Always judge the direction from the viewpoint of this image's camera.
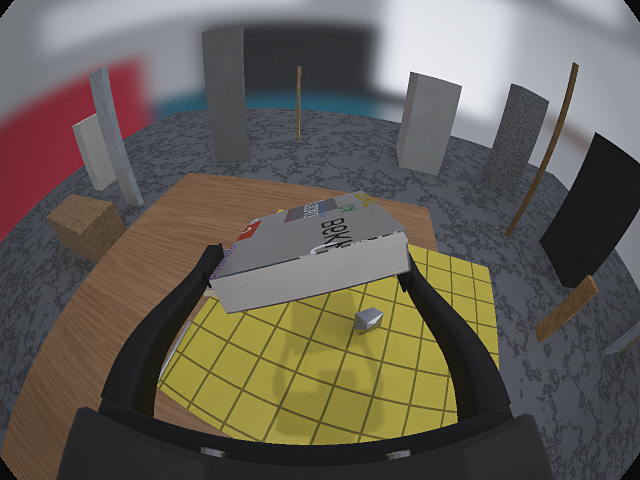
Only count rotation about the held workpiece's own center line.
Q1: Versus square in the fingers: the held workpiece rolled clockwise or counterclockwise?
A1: Counterclockwise
